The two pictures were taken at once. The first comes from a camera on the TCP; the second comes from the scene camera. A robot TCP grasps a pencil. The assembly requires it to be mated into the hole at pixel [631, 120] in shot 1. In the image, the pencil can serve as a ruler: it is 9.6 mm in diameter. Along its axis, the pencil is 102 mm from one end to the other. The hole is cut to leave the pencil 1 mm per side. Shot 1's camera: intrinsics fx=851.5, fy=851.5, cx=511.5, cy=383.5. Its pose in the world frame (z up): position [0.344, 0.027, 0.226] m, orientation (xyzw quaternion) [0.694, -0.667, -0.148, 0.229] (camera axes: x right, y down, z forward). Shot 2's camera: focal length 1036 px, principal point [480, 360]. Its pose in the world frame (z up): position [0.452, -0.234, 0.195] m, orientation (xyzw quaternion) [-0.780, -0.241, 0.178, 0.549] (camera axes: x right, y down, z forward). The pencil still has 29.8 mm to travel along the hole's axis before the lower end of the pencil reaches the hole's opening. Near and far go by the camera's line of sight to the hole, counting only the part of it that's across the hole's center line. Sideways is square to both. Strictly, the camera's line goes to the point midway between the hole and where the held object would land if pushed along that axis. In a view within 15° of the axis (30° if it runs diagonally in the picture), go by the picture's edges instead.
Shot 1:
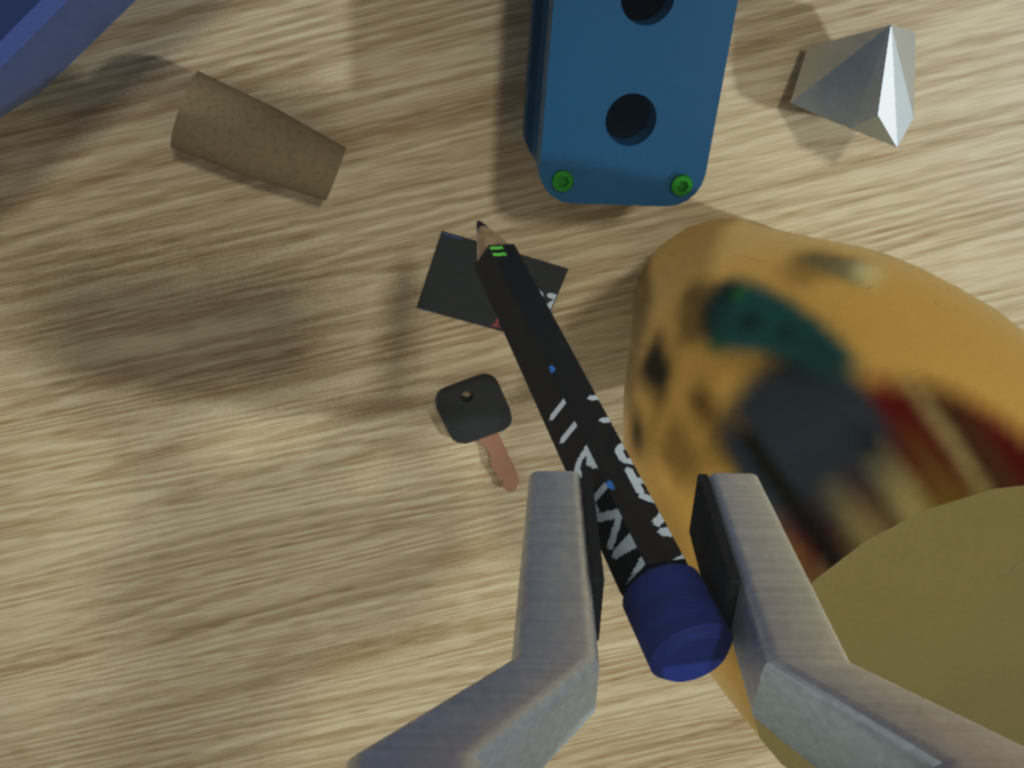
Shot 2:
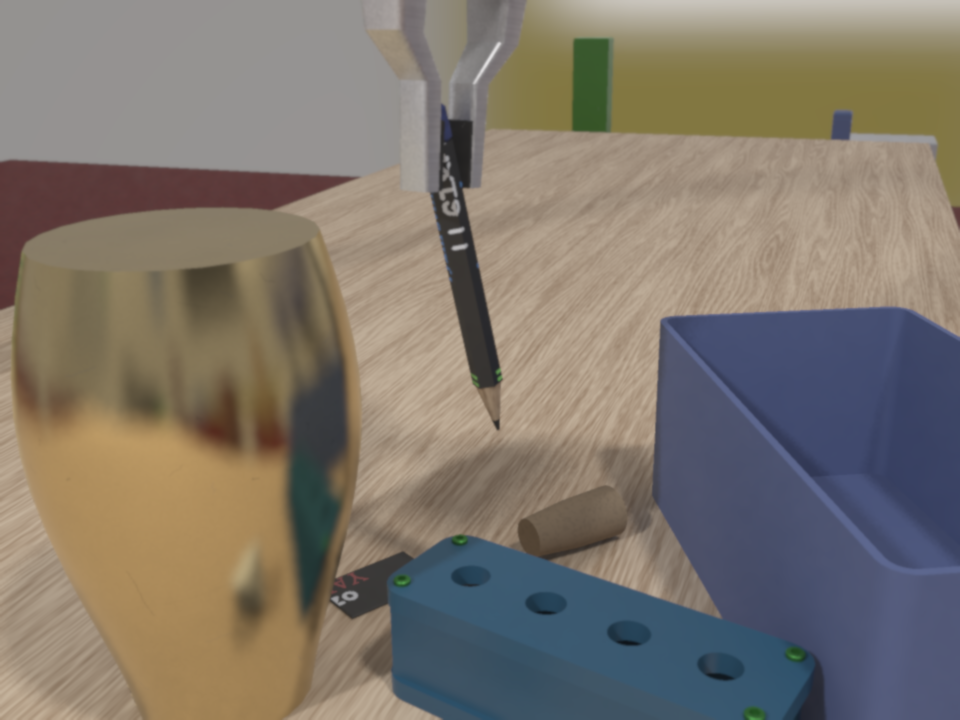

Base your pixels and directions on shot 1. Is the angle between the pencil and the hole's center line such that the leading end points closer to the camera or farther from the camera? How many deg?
10° closer
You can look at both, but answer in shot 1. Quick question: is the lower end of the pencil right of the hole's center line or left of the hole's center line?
Left
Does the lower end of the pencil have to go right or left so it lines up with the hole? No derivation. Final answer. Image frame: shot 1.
Right
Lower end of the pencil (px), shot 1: [478, 222]
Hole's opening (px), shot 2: [470, 575]
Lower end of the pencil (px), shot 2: [498, 429]
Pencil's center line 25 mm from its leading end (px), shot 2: [482, 358]
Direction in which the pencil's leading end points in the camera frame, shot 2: [0.20, 0.90, 0.40]
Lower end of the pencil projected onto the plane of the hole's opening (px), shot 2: [498, 514]
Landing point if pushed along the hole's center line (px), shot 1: [470, 176]
